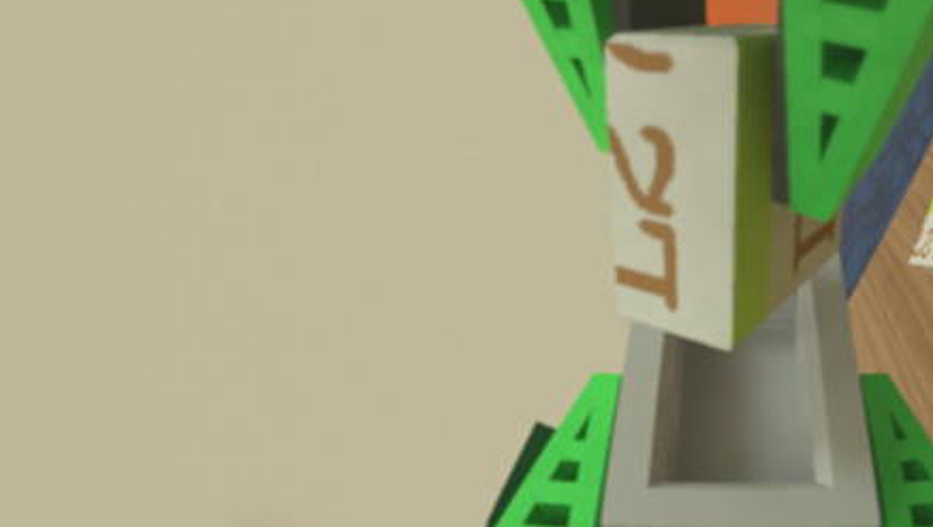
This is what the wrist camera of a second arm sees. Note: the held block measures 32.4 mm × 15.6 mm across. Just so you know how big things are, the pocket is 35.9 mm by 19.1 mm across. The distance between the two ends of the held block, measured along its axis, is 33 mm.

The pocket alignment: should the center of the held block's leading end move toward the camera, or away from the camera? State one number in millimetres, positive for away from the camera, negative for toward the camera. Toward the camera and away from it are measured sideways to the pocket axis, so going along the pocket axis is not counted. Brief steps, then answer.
Leading end at (740, 284), pocket at (740, 365)
Gap along the axis ≈ 10.9 mm
Pushed straight in, it lands at (740, 338)
Its miss has a component of 26.4 px away from the camera
Scale that way ≈ 5.27 px/mm
Offset = 26.4 / 5.27 = 5.0 mm
Final answer: -5.0
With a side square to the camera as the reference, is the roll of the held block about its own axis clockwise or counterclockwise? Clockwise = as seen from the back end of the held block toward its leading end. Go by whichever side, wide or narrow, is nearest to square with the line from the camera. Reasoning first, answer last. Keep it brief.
Across its leading end, its midline runs from (697, 272) to (787, 296)
Square to the camera, that would run from (689, 283) to (792, 285)
So it's rolled about 28° clockwise
Final answer: Clockwise
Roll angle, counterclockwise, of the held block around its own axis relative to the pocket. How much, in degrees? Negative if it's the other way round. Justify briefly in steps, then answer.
Across its leading end, its midline runs from (697, 272) to (787, 296)
Matched to the pocket, that would run from (689, 283) to (792, 285)
So it's rolled about 29° clockwise
Final answer: -29
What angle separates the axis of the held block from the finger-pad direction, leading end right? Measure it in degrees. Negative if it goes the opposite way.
7
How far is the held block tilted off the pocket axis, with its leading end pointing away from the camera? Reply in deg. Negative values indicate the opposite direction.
-17
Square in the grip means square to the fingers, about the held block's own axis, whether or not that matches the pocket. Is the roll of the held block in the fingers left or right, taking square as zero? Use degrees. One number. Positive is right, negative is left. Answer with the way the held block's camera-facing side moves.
-1
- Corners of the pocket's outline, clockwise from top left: (681, 278), (799, 278), (817, 475), (663, 475)
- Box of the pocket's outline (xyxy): [663, 278, 817, 475]
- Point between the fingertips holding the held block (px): (737, 152)
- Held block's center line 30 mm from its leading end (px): (746, 57)
